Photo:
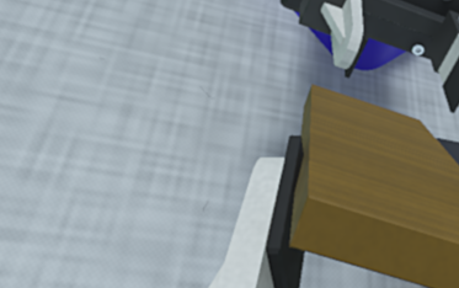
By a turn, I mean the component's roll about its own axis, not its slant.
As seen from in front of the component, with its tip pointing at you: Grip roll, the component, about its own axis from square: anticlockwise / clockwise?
Anticlockwise
